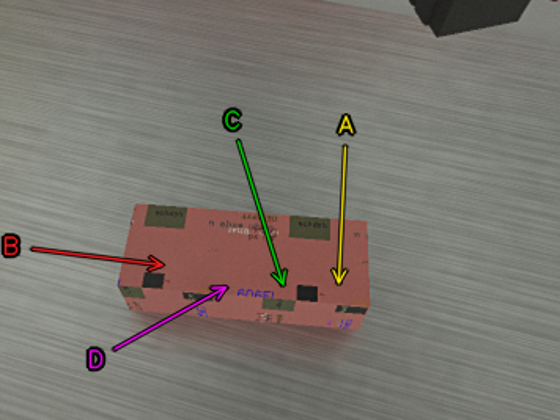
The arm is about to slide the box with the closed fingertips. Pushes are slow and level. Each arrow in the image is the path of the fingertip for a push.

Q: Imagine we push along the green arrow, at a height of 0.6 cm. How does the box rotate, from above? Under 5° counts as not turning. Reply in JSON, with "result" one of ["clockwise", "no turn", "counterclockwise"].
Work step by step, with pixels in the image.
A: The push goes from [238, 140] to [282, 284].
In the image, it goes mostly down.
The center of mass is at [246, 266]. Projected to the push's height, it's at [246, 273].
The push's line passes right of the center of mass.
Pushing down, right of the center of mass, turns it clockwise.
Answer: {"result": "clockwise"}
